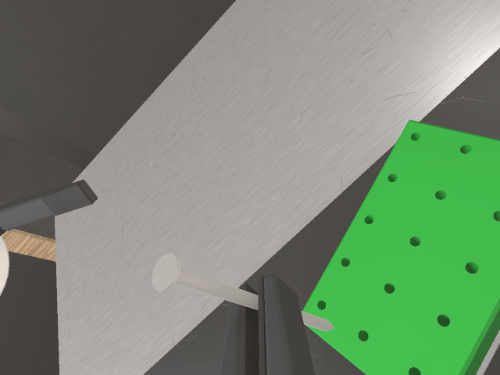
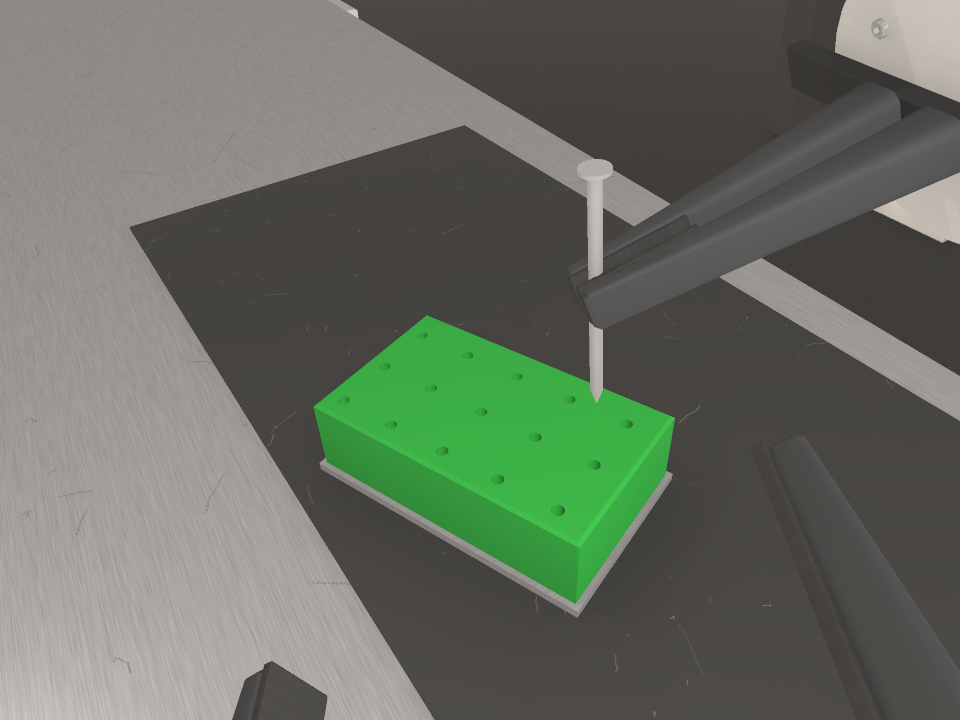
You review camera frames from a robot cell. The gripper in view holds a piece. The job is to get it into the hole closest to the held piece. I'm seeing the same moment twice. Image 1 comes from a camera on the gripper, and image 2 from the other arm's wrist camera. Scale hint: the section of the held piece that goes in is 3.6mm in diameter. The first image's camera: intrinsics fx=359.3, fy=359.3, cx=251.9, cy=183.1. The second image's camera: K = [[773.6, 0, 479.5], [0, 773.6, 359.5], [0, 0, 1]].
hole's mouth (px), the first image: (363, 335)
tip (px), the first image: (333, 327)
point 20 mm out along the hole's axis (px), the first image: (342, 331)
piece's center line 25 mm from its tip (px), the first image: (294, 314)
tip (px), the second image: (596, 402)
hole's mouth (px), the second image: (594, 464)
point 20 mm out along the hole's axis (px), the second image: (597, 418)
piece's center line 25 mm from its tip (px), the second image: (596, 336)
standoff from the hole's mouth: 26.9 mm
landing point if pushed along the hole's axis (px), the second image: (591, 465)
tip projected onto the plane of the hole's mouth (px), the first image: (362, 333)
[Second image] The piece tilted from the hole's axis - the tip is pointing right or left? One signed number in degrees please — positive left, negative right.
-3
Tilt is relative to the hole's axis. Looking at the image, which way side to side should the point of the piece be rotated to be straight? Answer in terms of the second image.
Left
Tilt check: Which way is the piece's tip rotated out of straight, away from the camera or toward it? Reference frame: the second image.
The tip is rotated 3° away from the camera.
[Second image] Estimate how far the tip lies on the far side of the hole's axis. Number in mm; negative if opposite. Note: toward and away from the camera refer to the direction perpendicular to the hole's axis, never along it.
-0.4
